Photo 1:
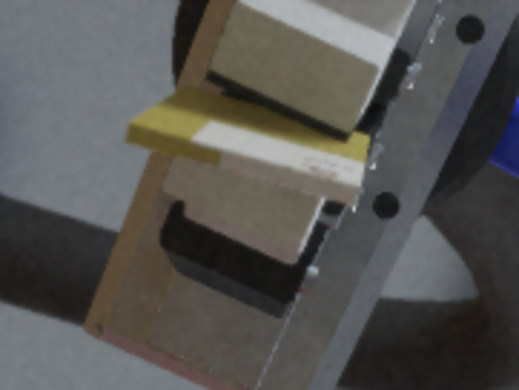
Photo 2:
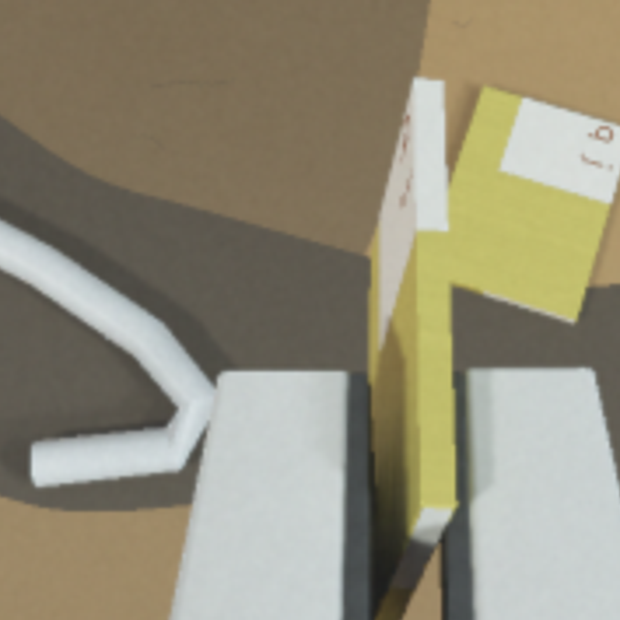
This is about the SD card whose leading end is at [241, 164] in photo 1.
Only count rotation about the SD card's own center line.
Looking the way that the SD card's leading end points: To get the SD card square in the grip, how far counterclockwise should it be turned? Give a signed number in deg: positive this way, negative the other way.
+9
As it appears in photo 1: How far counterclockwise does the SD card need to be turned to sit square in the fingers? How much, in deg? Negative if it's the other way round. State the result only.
-9
